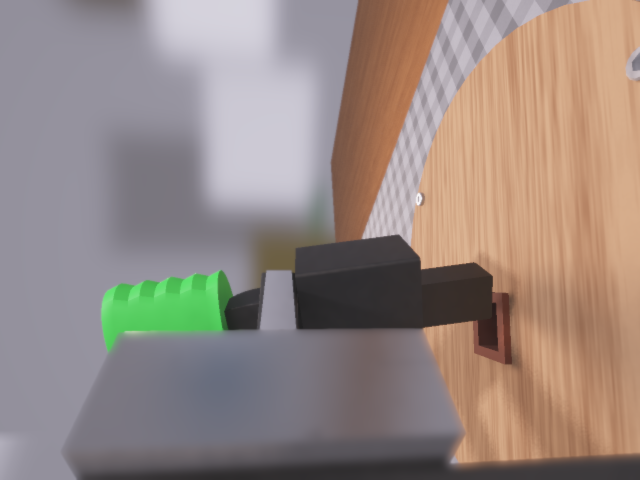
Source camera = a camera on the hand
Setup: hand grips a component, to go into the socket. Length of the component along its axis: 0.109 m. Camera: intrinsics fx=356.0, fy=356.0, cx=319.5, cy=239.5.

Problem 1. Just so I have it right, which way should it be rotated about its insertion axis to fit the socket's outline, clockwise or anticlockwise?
Anticlockwise
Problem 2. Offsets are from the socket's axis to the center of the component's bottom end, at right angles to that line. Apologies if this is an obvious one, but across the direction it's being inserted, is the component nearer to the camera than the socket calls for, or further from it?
nearer
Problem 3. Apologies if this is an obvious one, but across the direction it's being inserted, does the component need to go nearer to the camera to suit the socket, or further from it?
further
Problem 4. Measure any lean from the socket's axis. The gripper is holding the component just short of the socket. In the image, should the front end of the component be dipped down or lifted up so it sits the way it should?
down
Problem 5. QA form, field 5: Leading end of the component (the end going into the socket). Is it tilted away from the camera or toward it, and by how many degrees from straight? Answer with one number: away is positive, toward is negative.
-6°
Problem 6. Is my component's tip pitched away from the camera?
No.
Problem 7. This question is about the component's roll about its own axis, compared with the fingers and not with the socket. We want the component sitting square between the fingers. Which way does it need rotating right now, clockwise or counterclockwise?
It needs rotating clockwise, by 17°.
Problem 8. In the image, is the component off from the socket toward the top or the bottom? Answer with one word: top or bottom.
top
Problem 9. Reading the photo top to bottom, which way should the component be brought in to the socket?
Toward the bottom
